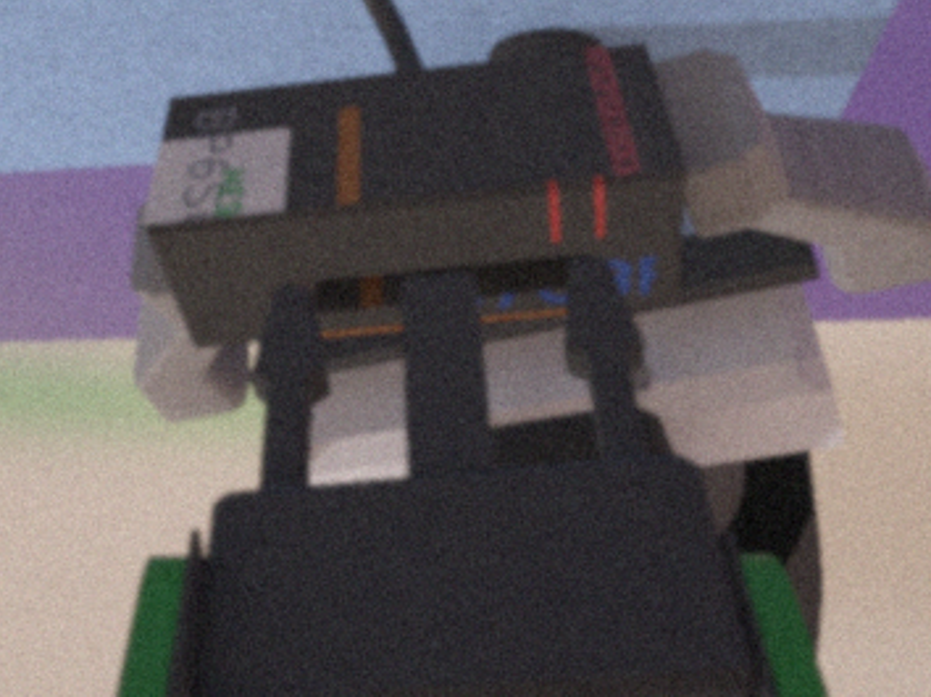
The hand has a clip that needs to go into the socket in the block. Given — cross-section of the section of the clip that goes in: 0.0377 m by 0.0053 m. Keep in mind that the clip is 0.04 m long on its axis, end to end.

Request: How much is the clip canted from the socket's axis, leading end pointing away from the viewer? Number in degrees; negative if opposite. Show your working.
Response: If it were straight, the clip would be seen about 52° from end-on
It's seen about 52° from end-on
Its tail end leans 52 - 52 = 0°
Answer: 0
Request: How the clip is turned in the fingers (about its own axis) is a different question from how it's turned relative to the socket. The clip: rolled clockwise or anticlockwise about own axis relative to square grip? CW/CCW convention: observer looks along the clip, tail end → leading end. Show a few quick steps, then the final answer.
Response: Across its leading end, its midline runs from (278, 304) to (606, 272)
Square in the fingers, that would run from (275, 289) to (605, 286)
So it's rolled about 8° anticlockwise
Answer: anticlockwise
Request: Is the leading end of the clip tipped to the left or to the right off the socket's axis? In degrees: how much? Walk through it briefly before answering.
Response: Leading end at (440, 288)
30 mm back along its center line: (459, 583)
If it were straight, that would be at (460, 583)
The difference has a component of 0.4 px to the left
At about 12.33 px/mm, that's 0.4 / 12.33 = 0.0 mm
Its tail end leans asin(0.0 / 30) = 0° that way
Answer: 0 degrees
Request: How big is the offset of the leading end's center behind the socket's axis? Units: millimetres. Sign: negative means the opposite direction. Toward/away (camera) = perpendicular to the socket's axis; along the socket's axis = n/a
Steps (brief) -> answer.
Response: Leading end at (440, 288), socket at (437, 285)
Gap along the axis ≈ 13.0 mm
Pushed straight in, it lands at (434, 195)
Its miss has a component of 89.7 px toward the viewer
Scale that way ≈ 5.66 px/mm
Offset = 89.7 / 5.66 = 15.8 mm
Answer: -15.8
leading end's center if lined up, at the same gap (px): (443, 377)
